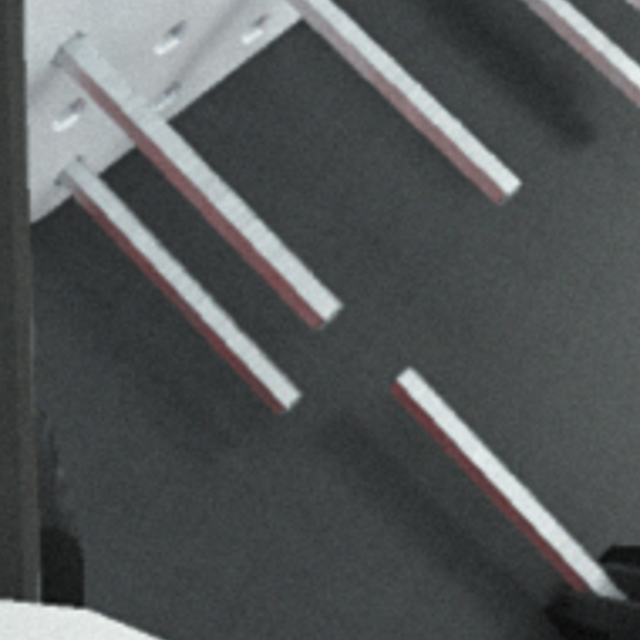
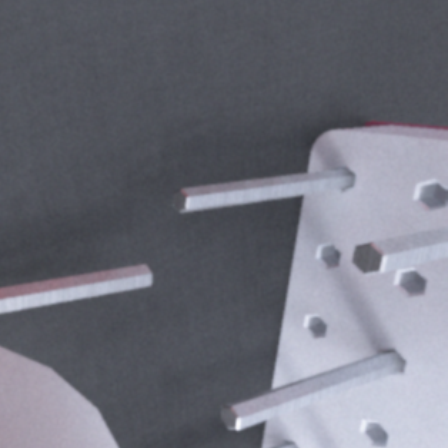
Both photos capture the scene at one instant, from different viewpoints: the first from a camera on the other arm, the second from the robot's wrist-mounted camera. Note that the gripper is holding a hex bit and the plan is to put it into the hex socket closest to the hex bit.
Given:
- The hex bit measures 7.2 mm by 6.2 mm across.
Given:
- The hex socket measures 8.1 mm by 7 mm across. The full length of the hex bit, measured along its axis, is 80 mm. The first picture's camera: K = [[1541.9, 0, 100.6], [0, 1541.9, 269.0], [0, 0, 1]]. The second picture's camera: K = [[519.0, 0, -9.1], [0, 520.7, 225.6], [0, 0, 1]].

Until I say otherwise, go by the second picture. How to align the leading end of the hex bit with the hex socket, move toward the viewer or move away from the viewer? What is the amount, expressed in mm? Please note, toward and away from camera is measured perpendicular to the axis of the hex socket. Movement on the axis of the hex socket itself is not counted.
3.0 mm away
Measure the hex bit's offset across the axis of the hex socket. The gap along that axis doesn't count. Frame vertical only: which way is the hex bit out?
Toward the top
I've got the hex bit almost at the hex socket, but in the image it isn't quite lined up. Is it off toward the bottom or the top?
top
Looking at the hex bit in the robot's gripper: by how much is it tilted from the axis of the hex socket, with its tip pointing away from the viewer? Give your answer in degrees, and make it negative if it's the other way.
-2
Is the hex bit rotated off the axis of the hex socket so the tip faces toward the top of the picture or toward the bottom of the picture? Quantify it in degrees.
1° down
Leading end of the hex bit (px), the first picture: (398, 377)
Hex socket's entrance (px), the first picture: (165, 97)
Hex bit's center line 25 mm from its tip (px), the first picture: (483, 467)
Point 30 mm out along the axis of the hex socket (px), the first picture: (256, 190)
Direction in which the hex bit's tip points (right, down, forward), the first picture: [-0.65, -0.72, 0.23]
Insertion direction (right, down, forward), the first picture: [-0.65, -0.71, 0.27]
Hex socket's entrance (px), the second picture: (328, 255)
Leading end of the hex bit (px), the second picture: (146, 275)
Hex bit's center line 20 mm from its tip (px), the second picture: (87, 285)
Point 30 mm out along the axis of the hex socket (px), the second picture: (267, 268)
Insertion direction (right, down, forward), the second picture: [0.92, -0.12, 0.37]
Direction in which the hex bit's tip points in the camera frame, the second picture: [0.94, -0.11, 0.33]
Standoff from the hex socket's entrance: 81.0 mm
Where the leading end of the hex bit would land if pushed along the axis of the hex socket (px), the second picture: (331, 238)
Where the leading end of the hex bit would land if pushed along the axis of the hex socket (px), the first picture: (144, 114)
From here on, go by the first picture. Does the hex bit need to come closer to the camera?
No.
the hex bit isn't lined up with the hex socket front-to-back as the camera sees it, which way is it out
forward, toward the camera
